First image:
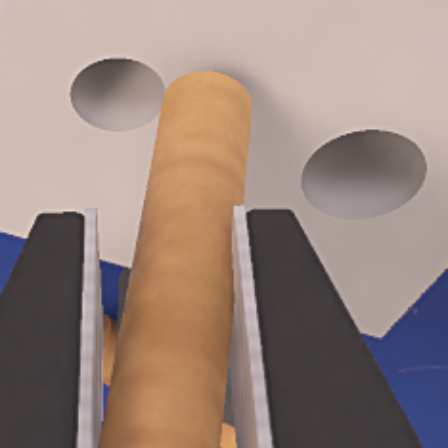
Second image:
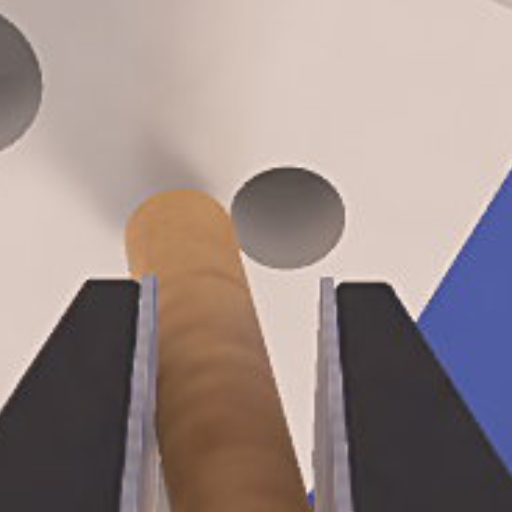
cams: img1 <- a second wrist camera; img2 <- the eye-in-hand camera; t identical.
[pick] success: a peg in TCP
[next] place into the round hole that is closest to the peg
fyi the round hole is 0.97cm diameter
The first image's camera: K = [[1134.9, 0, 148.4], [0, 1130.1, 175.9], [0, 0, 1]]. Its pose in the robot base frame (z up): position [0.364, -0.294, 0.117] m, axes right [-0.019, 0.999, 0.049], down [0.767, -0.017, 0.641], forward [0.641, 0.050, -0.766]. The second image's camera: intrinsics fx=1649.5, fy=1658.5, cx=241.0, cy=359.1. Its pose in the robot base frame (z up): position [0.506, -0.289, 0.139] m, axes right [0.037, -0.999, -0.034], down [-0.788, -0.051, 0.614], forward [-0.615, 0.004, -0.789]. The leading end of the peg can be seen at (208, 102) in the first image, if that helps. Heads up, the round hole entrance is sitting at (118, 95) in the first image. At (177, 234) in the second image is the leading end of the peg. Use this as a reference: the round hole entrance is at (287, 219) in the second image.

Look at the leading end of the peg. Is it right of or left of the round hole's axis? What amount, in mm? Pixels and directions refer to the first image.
right, 9.0 mm

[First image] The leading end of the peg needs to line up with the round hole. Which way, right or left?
left

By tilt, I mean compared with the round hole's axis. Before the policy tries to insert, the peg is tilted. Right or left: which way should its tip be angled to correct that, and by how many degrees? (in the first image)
Left, 8 degrees

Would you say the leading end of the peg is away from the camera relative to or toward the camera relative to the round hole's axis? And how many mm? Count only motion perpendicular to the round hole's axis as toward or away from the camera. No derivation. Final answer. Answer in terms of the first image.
toward, 0.2 mm

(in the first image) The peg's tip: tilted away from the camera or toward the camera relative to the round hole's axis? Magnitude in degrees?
away, 1°
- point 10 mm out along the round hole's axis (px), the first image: (117, 163)
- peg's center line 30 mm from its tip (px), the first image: (174, 338)
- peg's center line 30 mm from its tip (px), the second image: (227, 458)
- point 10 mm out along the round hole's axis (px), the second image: (289, 282)
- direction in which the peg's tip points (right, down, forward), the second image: [-0.14, -0.56, 0.82]
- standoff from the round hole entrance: 1.8 mm
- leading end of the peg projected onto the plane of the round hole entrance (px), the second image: (178, 223)
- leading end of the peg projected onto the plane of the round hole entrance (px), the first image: (207, 90)
